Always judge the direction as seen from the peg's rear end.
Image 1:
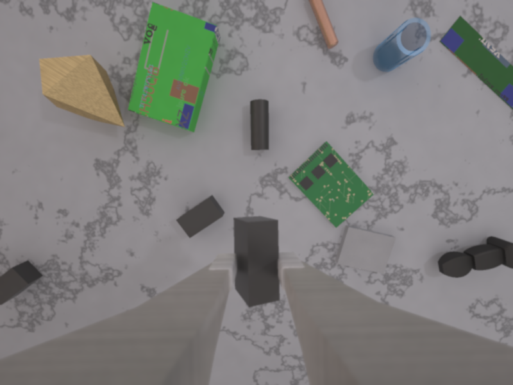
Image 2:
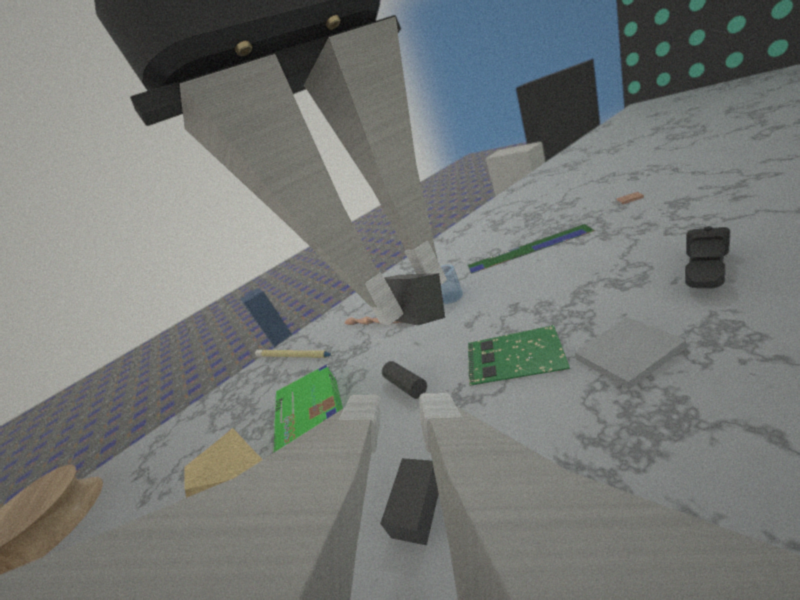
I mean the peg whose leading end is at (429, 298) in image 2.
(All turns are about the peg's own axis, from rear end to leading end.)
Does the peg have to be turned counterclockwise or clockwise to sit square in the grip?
clockwise

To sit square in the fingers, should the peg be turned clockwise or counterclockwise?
clockwise

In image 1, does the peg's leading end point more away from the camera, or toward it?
away

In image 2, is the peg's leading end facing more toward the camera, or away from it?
toward
